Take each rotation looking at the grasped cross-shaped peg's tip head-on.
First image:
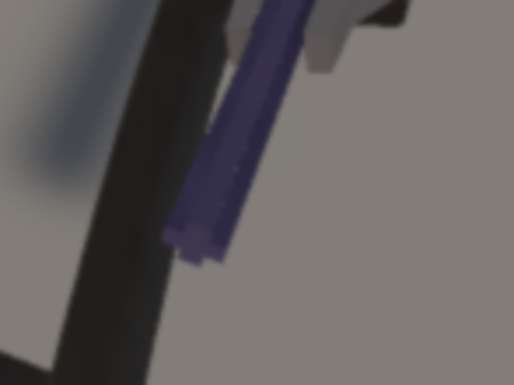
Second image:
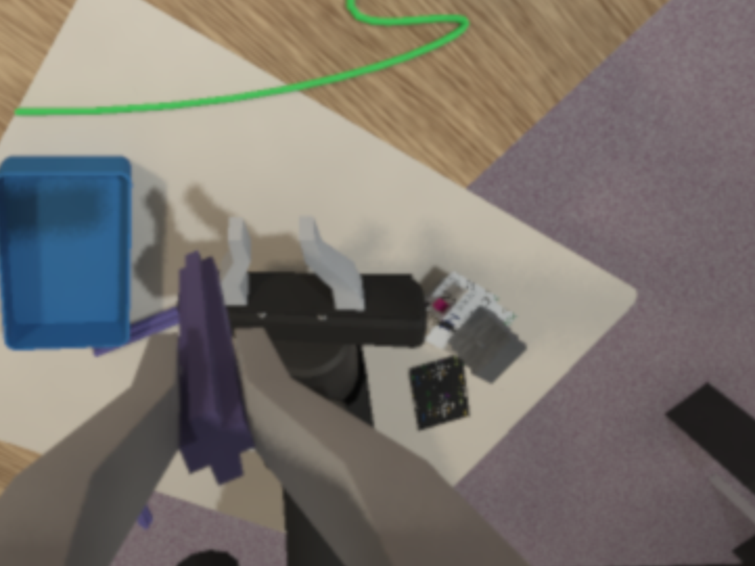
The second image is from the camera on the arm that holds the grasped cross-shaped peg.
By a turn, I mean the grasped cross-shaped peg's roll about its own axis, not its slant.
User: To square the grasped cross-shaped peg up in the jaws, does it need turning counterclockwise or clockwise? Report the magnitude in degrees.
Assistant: 19° counterclockwise
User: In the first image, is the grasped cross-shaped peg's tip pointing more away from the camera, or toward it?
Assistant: Toward
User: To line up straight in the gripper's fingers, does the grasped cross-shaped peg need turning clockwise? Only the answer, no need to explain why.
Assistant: No
